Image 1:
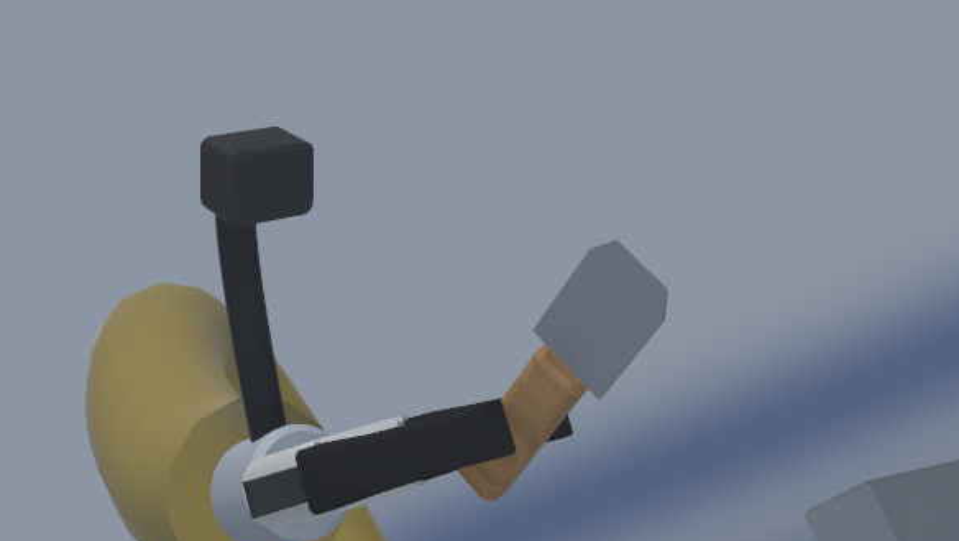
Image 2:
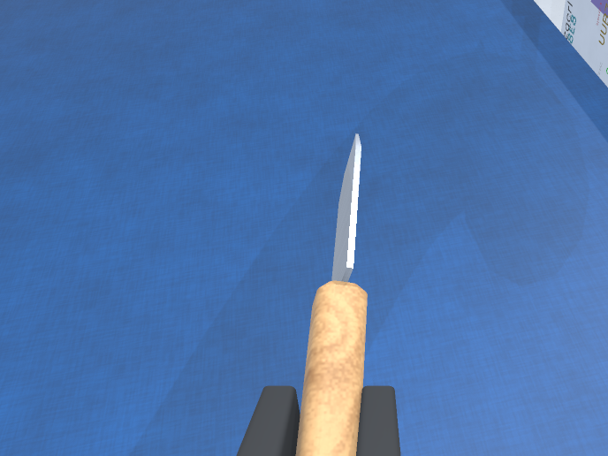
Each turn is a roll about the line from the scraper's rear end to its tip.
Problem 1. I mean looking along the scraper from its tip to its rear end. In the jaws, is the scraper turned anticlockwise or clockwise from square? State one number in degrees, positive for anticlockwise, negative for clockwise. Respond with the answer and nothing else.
16
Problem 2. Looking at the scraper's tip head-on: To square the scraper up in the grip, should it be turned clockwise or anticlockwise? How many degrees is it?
16° clockwise
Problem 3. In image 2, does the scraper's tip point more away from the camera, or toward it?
Away
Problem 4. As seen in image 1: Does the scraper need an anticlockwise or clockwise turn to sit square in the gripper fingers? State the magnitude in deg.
16° clockwise
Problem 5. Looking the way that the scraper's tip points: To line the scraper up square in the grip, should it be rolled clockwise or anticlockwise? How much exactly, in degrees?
16° anticlockwise
